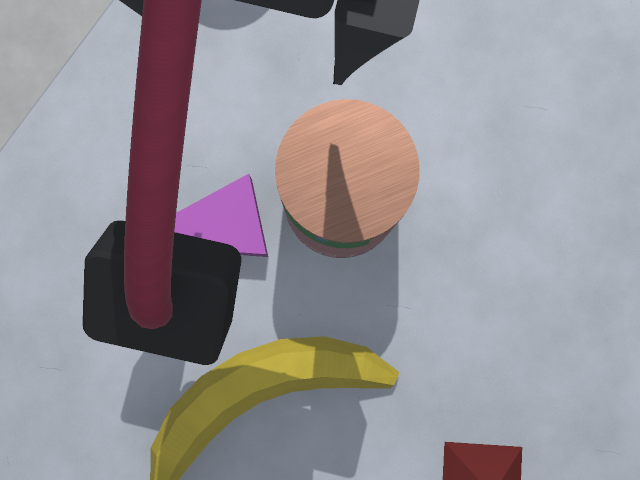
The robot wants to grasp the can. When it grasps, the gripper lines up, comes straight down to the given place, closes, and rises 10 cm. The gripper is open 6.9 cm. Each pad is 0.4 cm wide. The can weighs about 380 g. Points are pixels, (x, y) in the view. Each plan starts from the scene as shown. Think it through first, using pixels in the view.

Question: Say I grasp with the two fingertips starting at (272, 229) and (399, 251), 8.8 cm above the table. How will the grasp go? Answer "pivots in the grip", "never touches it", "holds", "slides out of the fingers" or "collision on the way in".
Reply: Way in: clear.
The fingers overlap it by 2.2 cm from their tips.
They meet a corner or a slope.
That's too steep for friction to hold.
Answer: slides out of the fingers

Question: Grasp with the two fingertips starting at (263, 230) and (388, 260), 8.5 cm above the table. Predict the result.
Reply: Way in: clear.
The fingers overlap it by 2.5 cm from their tips.
They meet a corner or a slope.
That's too steep for friction to hold.
Answer: It slips out as the fingers close.
